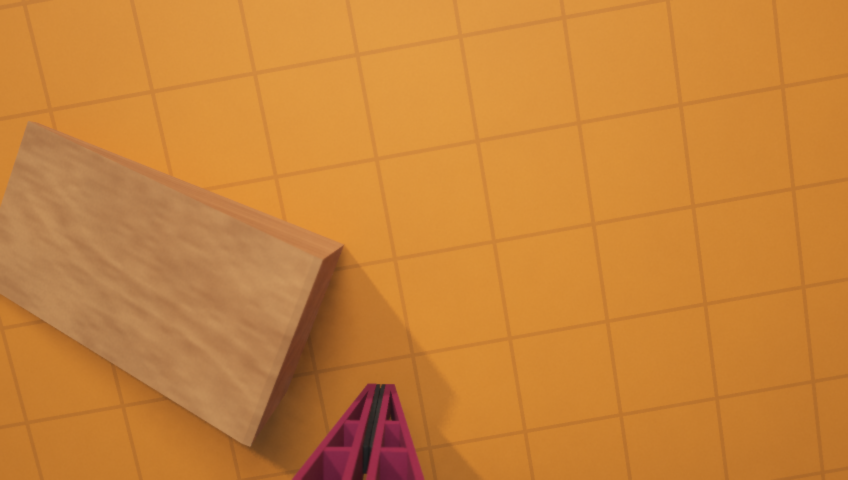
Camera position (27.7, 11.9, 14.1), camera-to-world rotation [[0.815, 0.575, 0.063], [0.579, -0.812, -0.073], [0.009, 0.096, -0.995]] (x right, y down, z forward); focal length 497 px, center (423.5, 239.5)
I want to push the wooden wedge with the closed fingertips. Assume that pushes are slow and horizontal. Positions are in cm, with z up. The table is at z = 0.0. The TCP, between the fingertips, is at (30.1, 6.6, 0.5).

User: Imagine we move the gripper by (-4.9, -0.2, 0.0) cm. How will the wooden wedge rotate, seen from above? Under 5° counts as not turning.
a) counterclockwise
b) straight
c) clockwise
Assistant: b
